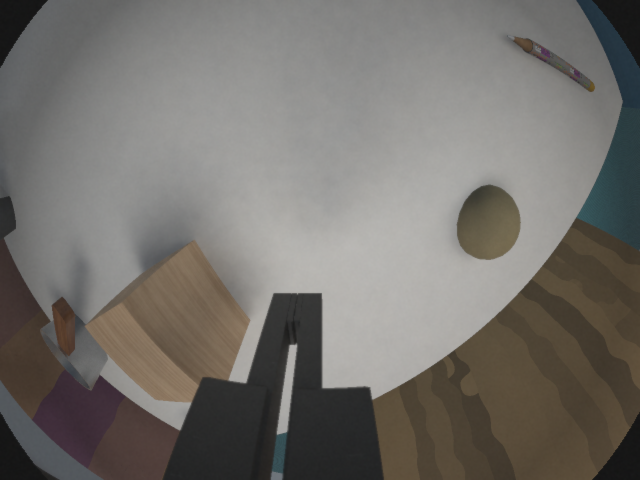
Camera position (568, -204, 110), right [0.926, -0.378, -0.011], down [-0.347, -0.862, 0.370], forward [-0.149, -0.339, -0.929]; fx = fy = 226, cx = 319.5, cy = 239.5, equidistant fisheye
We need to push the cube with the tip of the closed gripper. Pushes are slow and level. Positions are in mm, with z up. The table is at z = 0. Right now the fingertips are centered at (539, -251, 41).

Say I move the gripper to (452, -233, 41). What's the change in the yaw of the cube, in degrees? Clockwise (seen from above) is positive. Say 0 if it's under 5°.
-35

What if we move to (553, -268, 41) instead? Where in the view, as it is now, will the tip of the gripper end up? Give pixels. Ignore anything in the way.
(347, 324)

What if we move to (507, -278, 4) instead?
(277, 314)

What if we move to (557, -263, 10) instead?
(346, 274)

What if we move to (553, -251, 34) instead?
(332, 284)

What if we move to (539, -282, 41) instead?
(327, 352)
